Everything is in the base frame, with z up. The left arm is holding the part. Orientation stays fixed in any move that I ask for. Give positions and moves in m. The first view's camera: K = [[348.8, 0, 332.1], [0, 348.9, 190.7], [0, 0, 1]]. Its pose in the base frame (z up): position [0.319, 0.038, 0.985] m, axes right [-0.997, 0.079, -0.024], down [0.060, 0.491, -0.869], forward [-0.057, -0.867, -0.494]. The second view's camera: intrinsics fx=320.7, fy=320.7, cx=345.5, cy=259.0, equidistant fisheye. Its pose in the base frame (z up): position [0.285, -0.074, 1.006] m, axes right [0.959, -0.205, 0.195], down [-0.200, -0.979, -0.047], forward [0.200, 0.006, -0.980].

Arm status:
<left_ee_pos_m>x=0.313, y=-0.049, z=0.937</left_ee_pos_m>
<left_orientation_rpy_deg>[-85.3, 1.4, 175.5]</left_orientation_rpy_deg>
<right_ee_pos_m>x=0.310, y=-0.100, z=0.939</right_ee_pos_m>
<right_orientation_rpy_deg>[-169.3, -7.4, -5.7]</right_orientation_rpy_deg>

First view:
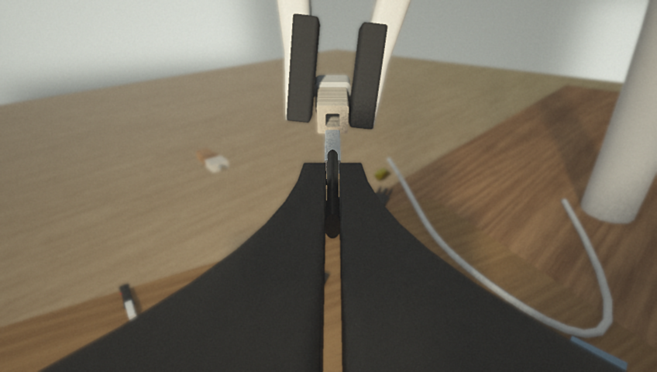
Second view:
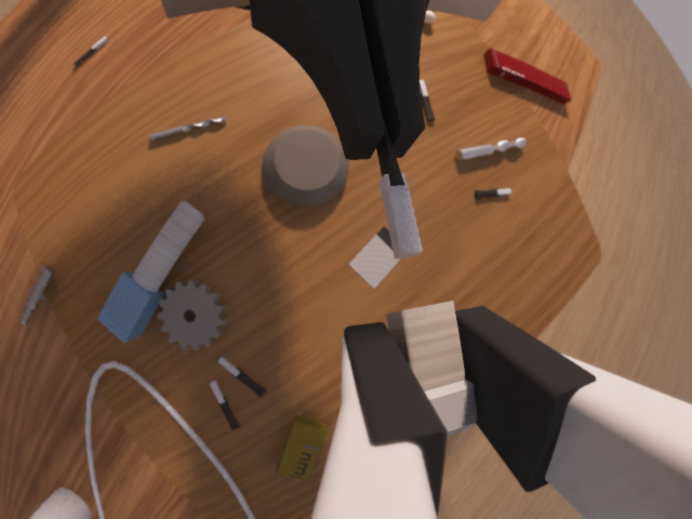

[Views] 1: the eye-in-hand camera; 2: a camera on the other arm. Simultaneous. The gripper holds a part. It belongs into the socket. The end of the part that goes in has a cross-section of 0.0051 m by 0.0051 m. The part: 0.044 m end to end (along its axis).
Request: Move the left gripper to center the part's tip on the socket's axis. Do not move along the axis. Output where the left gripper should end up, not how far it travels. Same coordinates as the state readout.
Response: x=0.313, y=-0.049, z=0.937
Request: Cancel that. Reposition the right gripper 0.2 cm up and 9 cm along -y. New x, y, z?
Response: x=0.310, y=-0.190, z=0.941
